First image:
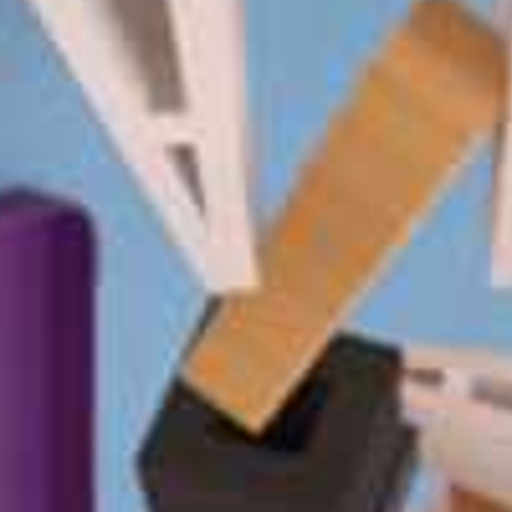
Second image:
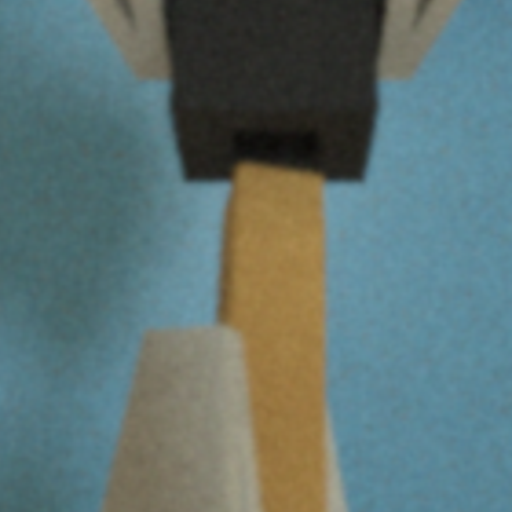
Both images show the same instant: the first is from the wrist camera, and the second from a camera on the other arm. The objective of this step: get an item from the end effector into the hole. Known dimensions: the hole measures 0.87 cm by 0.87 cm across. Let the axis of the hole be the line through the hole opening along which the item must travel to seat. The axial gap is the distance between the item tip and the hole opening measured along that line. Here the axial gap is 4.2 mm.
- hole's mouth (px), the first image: (270, 403)
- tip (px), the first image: (242, 368)
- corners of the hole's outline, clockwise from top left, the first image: (242, 351), (333, 376), (300, 457), (206, 430)
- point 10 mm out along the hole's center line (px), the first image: (263, 340)
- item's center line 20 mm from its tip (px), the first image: (318, 258)
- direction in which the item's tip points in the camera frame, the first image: [-0.36, 0.46, 0.81]
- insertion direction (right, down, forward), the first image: [0.00, 0.58, 0.81]
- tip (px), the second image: (272, 199)
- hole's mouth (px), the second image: (274, 149)
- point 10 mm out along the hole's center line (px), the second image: (274, 250)
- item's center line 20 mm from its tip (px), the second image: (267, 375)
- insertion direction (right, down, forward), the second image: [0.00, -0.91, 0.41]
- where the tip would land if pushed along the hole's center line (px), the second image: (272, 158)
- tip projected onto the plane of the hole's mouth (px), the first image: (245, 394)
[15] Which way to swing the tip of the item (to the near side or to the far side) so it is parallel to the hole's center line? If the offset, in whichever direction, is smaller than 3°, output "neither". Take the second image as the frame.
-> near side
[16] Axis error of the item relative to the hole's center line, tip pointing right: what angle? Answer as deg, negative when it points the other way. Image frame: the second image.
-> 1
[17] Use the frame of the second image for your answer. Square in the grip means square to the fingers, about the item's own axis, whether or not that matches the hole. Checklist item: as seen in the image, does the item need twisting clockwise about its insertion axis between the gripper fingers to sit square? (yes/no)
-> No
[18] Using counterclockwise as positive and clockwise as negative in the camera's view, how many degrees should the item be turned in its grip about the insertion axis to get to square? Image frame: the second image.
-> +31°
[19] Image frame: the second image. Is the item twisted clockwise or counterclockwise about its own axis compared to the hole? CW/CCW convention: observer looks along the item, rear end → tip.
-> clockwise
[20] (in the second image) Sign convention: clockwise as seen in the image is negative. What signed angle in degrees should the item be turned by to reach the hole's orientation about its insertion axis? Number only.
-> 11
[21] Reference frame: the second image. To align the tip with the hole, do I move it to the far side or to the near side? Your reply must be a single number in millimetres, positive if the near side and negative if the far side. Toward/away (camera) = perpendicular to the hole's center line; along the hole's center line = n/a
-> 2.4
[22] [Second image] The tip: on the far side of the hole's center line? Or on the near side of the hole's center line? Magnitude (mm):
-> 2.4 mm to the far side
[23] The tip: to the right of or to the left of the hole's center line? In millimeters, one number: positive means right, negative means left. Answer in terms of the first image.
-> -2.1
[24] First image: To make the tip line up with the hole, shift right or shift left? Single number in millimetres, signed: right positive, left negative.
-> 2.1
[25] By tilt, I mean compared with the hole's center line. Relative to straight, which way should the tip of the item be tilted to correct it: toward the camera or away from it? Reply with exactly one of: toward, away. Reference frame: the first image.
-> toward
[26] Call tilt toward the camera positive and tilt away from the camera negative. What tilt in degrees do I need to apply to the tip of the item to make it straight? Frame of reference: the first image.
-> +9°
